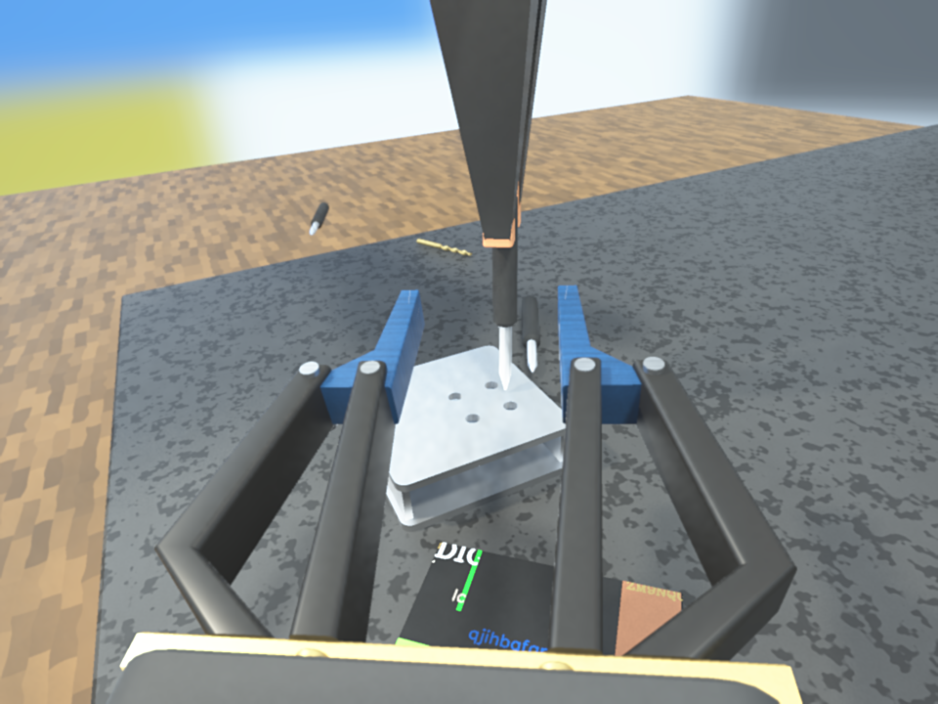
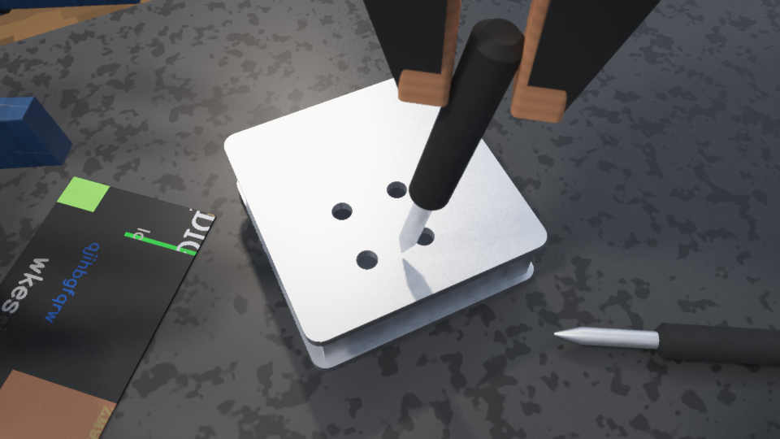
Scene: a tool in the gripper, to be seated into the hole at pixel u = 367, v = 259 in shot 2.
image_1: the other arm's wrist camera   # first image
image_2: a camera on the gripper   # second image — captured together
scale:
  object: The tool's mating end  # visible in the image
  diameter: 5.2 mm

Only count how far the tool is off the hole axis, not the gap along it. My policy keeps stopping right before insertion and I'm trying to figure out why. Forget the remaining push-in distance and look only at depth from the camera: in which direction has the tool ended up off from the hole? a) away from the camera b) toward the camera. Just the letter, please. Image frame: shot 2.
a
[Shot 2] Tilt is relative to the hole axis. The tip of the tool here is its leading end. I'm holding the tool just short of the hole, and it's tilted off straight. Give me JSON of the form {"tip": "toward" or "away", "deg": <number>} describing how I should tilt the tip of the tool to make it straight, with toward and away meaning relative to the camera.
{"tip": "toward", "deg": 2}
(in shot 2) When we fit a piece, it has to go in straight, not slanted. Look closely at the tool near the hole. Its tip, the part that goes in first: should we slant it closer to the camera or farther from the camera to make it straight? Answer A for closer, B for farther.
A
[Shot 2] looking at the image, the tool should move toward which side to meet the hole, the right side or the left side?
the left side
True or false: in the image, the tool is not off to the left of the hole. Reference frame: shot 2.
True
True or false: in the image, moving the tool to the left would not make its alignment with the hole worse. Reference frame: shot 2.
True
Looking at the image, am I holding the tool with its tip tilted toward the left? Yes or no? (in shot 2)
Yes
